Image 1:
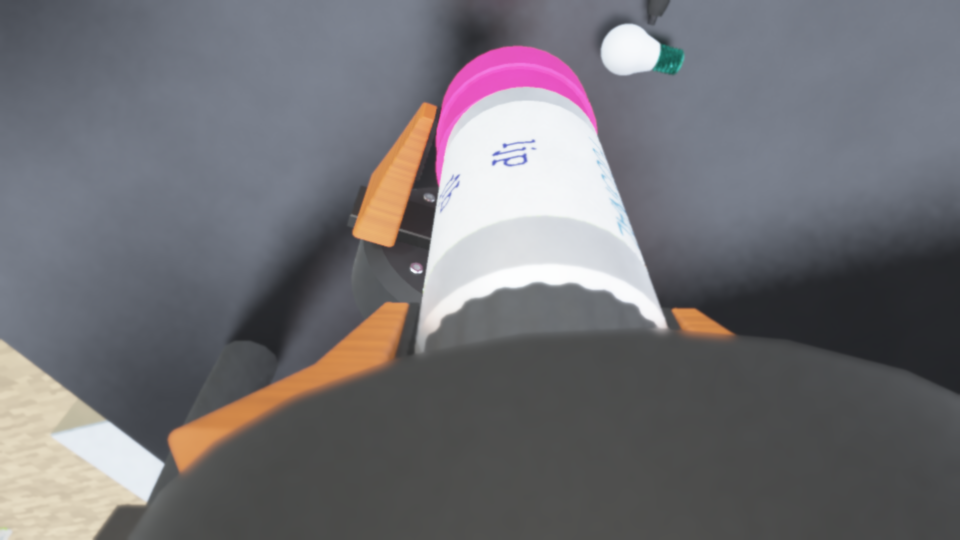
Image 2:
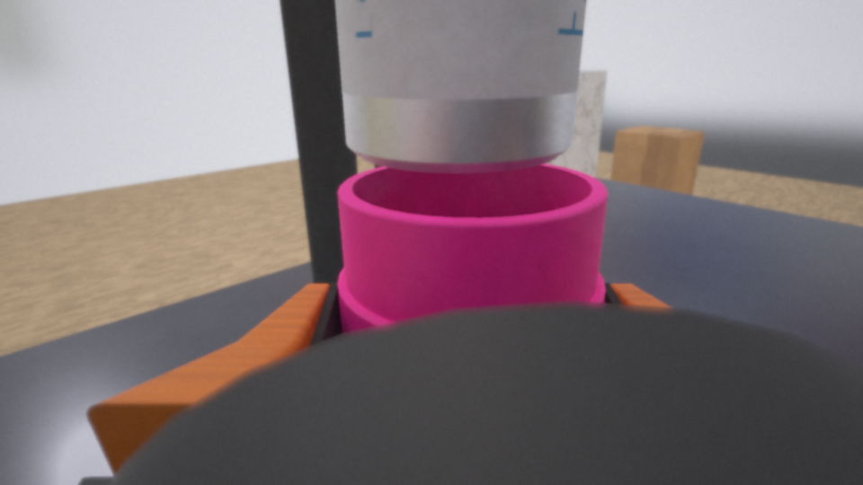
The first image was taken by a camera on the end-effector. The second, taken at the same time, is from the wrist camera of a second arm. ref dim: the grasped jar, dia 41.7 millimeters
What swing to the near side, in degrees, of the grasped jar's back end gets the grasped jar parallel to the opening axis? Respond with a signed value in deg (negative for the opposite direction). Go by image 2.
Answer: -1

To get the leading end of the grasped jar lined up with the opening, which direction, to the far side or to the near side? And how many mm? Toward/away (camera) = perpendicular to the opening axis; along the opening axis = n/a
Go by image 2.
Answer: near side, 5.7 mm
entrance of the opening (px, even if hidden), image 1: [518, 171]
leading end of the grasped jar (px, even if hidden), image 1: [521, 159]
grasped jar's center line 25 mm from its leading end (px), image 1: [526, 209]
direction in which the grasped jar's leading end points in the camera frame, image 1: [0.03, -0.62, 0.78]
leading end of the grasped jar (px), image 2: [457, 149]
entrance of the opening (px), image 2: [469, 182]
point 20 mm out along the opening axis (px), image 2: [470, 66]
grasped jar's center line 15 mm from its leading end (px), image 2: [458, 66]
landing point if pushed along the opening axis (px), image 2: [457, 175]
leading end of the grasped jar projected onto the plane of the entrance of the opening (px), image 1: [520, 151]

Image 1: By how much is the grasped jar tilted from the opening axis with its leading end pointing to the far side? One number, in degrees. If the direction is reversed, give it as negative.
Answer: -1

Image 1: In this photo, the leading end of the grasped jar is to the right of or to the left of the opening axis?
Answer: right

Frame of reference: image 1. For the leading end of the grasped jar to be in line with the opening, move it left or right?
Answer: left
